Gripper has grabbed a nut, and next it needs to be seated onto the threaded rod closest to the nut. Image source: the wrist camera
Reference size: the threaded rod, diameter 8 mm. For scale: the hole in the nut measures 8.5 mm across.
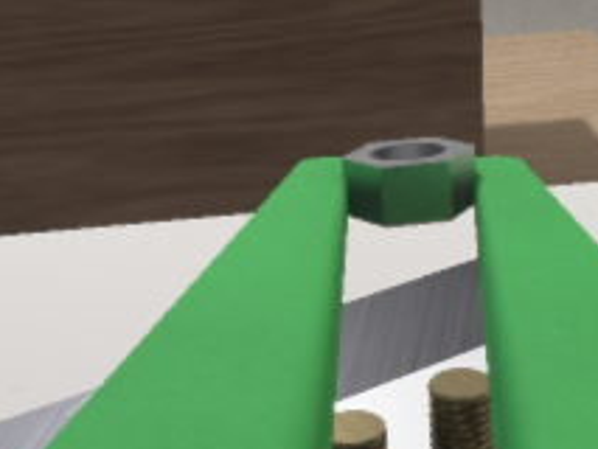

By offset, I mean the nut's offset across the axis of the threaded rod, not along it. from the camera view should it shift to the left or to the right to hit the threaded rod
to the right
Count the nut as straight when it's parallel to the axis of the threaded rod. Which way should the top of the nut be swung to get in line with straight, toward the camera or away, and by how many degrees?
Toward the camera, 7°
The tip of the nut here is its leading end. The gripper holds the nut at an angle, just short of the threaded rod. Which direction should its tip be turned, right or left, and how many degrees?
Left, 2 degrees
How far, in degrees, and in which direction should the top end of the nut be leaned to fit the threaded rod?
2° to the right
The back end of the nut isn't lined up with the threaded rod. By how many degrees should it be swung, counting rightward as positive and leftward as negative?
+2°
